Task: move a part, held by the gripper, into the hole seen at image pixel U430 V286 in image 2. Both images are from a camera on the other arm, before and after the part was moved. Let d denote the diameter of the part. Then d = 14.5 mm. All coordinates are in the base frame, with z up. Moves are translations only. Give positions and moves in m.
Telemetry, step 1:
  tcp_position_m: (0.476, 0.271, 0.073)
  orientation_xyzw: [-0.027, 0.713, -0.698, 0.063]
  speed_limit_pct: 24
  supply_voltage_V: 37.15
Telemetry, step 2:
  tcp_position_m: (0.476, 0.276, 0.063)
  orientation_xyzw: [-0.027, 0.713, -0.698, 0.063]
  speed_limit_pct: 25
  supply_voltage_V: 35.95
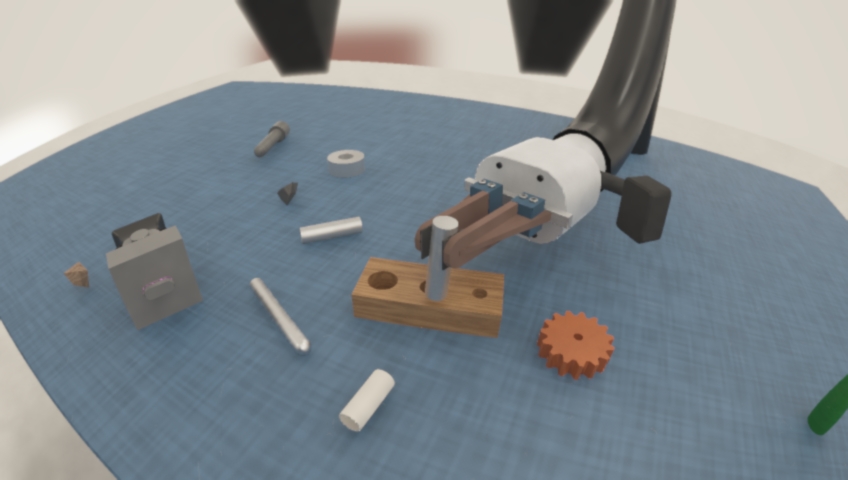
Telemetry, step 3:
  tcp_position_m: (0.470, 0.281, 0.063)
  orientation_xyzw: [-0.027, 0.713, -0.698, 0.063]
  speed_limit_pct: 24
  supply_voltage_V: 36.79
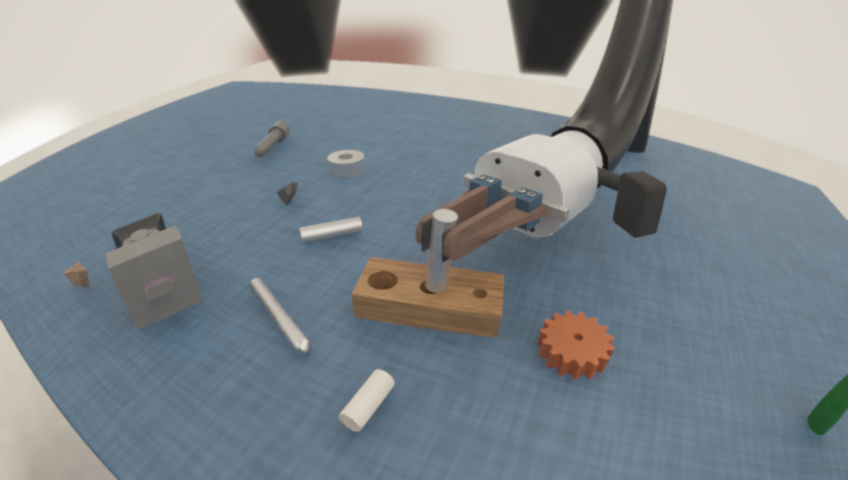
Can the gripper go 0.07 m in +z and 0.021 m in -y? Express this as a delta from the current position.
(0.000, -0.021, 0.070)
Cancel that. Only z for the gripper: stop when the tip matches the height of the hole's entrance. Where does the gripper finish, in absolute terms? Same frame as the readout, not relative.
(0.470, 0.281, 0.059)
